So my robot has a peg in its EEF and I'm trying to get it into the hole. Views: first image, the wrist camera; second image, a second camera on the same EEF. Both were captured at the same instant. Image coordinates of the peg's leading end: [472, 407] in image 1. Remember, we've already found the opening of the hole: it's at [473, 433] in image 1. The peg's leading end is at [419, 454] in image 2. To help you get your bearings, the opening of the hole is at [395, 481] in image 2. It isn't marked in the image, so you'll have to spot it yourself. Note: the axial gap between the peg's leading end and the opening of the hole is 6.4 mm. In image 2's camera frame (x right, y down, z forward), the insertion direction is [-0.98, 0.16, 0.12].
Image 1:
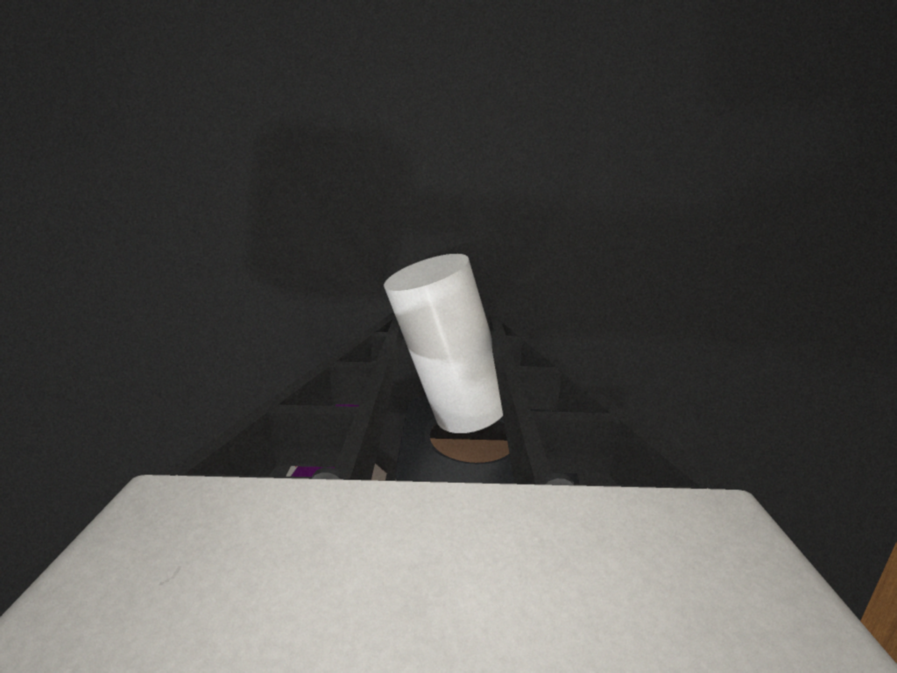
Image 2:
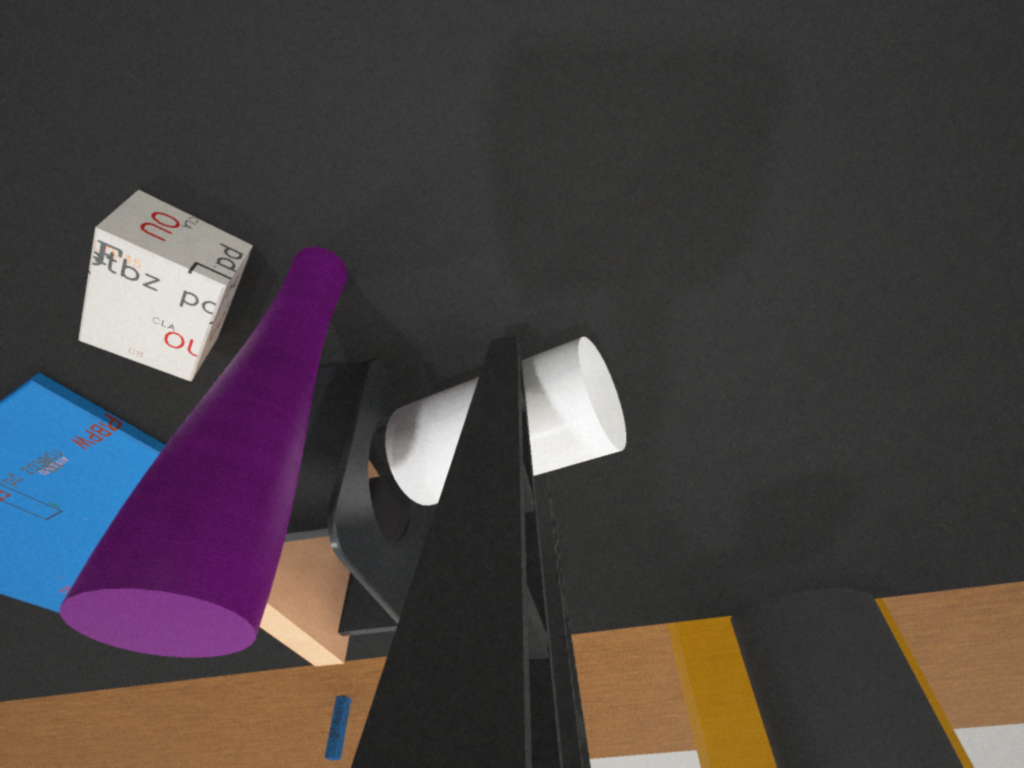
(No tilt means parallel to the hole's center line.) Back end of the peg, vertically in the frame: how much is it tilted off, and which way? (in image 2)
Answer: 8°, up
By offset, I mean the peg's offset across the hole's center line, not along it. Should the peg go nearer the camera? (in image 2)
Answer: Yes
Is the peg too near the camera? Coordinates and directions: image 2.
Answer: No
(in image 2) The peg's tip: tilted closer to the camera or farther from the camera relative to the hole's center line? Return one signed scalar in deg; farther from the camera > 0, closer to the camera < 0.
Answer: 17
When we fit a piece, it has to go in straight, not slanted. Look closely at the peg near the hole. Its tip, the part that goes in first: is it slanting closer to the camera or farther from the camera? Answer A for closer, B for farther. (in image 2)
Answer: B
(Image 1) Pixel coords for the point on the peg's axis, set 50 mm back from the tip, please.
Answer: [432, 289]
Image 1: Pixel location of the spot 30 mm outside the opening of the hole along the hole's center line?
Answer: [477, 360]
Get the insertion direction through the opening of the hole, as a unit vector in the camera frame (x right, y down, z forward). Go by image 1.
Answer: [-0.03, 0.93, 0.37]
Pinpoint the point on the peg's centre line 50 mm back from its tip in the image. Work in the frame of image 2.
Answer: [578, 401]
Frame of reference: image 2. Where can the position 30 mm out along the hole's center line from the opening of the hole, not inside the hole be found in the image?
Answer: [500, 466]
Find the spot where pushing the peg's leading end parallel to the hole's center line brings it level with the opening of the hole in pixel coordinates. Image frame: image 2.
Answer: [398, 457]
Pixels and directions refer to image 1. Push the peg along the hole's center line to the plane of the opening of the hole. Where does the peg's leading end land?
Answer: [471, 421]
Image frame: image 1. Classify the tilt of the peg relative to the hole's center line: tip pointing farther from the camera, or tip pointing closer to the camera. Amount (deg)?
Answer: farther, 6°
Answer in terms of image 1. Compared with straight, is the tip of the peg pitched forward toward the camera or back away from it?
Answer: The tip is pitched back away from the camera.
